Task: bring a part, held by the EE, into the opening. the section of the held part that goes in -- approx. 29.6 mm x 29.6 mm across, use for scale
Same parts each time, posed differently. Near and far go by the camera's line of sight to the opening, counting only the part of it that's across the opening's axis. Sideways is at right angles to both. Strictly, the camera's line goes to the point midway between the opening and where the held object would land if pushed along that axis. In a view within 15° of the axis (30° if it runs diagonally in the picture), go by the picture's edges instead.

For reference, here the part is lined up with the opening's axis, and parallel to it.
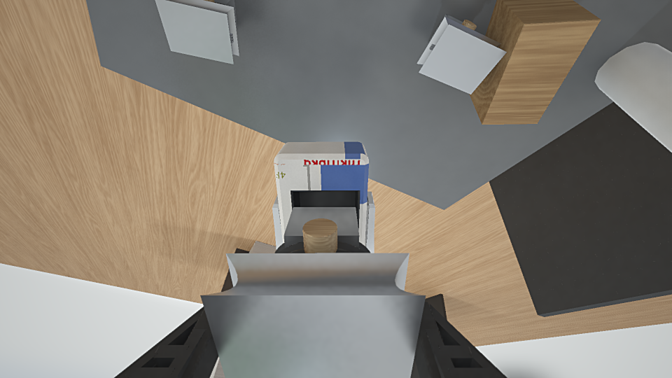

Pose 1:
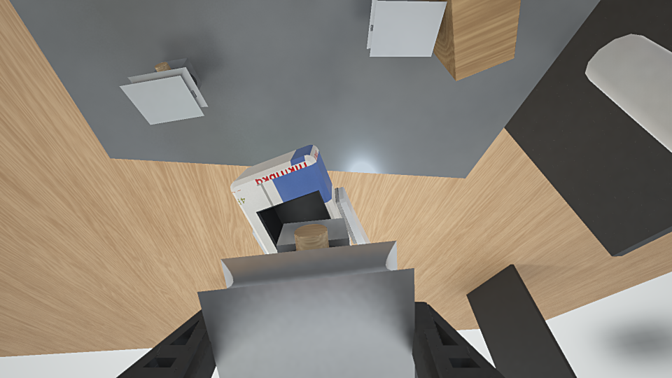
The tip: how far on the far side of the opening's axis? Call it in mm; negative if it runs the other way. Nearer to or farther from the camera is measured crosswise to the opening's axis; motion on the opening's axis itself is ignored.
2.2
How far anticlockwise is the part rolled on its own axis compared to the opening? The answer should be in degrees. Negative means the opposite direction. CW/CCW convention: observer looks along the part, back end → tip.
-16
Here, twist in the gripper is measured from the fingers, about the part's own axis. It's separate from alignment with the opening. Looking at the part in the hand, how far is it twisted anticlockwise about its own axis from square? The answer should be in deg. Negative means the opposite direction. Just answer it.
4
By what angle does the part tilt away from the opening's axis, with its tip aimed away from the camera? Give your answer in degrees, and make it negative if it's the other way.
8
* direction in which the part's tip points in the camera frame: [-0.07, -0.26, 0.96]
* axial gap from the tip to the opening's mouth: 10.9 mm

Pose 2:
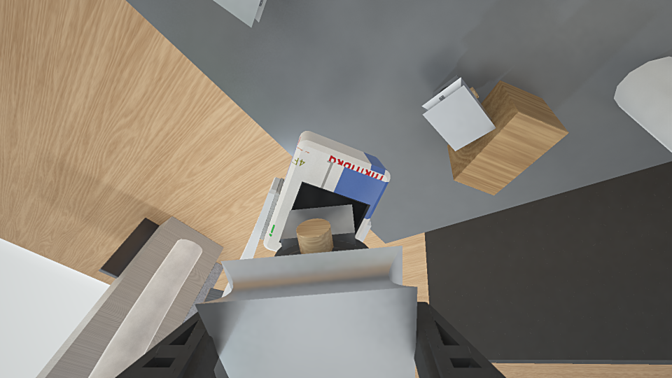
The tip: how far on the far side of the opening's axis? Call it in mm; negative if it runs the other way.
3.3
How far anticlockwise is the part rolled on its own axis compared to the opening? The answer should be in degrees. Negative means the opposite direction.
29
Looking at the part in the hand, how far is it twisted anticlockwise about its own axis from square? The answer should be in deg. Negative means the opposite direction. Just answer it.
6
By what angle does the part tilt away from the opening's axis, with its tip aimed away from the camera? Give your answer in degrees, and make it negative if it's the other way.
-2
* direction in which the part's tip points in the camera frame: [0.00, -0.42, 0.91]
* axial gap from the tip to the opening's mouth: 2.3 mm

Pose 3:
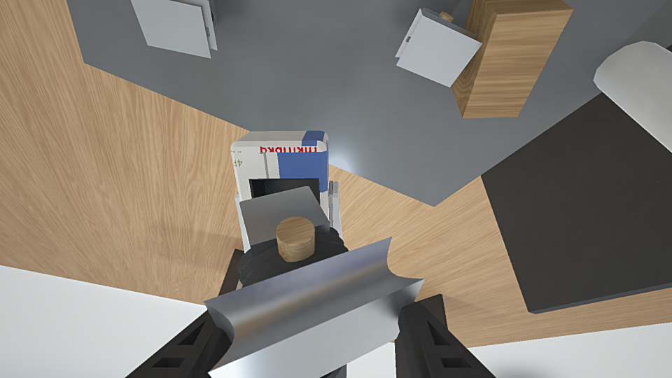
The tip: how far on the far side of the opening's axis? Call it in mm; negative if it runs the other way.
-5.6
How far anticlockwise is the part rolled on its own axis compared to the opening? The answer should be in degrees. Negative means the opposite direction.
0
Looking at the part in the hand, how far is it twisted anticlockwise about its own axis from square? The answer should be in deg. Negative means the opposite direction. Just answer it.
-4
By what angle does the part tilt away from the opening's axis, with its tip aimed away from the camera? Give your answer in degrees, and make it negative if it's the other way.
-5
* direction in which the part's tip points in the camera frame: [-0.41, -0.60, 0.68]
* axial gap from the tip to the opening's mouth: 18.3 mm

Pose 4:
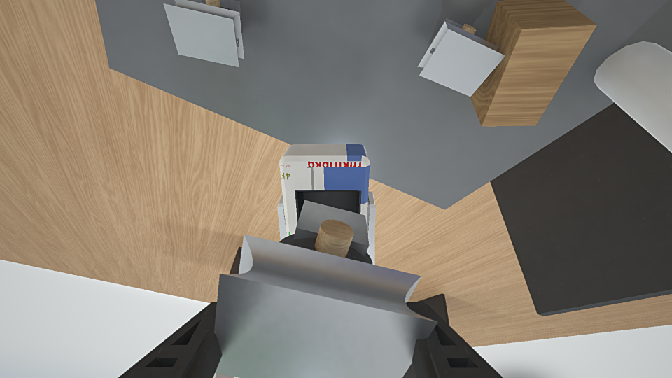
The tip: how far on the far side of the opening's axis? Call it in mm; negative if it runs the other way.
-3.3
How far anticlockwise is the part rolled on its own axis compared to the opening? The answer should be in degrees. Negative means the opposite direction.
-15
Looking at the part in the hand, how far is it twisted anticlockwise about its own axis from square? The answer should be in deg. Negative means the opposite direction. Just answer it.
-15
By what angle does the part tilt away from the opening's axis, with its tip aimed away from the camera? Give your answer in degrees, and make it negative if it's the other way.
0
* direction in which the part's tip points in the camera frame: [0.03, -0.43, 0.90]
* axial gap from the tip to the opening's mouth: 17.2 mm

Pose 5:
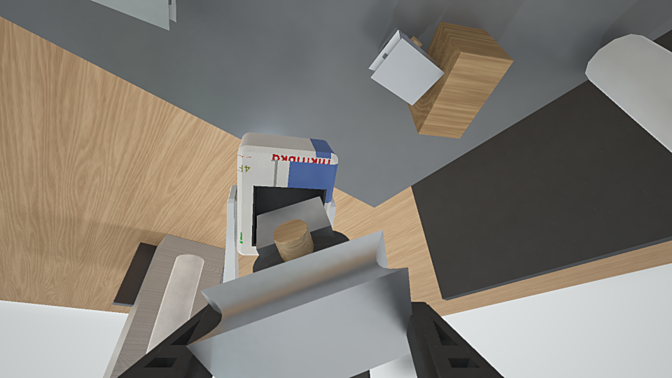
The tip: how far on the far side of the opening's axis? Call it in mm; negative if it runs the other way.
0.6
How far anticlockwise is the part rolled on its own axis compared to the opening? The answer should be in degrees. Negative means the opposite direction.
22
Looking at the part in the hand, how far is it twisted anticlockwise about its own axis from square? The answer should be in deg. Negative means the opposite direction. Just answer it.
12
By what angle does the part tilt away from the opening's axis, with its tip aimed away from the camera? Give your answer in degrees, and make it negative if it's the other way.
-1
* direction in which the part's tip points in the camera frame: [-0.25, -0.46, 0.85]
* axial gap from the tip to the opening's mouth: 9.7 mm

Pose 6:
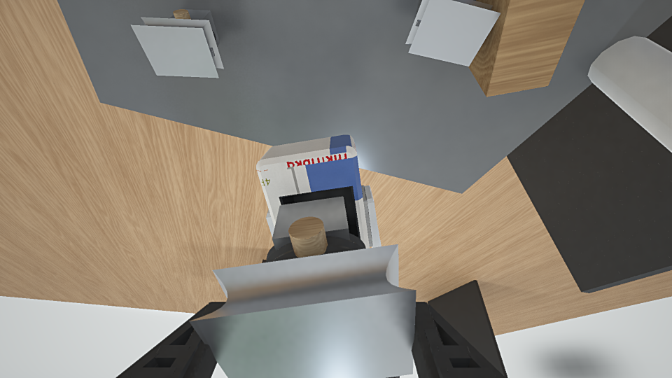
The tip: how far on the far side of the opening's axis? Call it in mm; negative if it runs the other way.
-0.3
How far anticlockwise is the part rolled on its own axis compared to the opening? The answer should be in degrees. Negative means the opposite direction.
-2
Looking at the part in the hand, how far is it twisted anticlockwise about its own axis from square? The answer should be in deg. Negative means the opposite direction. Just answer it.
7
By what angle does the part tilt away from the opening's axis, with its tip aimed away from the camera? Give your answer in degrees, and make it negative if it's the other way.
-5
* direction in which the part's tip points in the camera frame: [-0.06, -0.51, 0.86]
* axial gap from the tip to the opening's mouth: 2.3 mm
